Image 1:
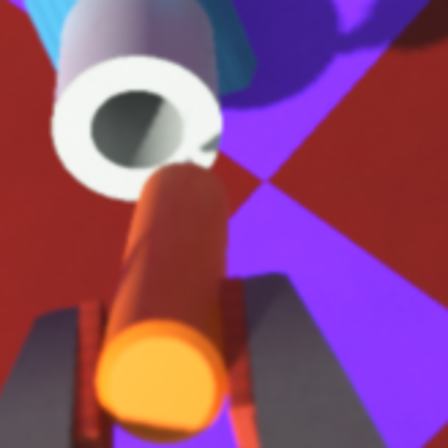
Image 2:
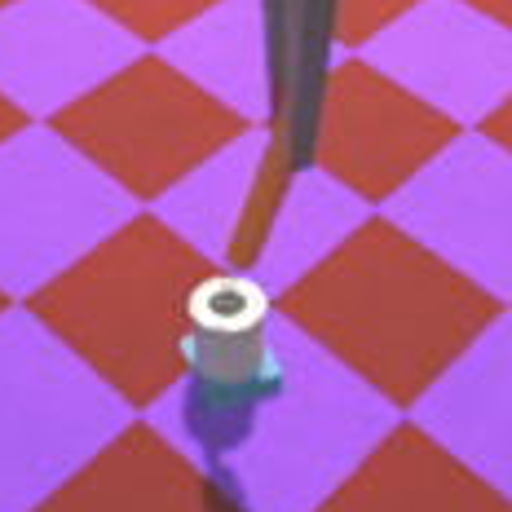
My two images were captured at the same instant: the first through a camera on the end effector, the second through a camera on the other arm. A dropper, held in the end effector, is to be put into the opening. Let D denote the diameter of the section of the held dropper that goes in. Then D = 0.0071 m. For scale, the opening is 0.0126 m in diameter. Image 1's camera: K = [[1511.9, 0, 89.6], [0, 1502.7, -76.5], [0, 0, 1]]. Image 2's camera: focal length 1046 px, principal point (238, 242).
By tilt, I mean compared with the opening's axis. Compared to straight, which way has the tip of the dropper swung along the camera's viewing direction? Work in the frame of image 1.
Away from the camera
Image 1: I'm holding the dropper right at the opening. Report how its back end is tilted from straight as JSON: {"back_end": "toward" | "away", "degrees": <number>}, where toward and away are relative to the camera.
{"back_end": "toward", "degrees": 19}
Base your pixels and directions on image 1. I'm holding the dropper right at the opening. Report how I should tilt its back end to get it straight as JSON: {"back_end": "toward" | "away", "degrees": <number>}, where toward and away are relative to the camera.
{"back_end": "away", "degrees": 19}
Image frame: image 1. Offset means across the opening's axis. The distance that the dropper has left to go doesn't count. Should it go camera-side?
Yes.
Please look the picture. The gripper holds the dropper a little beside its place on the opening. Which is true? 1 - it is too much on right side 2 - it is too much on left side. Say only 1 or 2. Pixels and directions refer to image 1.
1
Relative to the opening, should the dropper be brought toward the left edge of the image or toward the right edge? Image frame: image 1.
It should be brought toward the left edge.
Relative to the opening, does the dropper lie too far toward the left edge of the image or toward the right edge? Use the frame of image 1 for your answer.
It lies too far toward the right edge.
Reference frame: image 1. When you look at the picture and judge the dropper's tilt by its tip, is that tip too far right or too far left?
The tip is too far right.
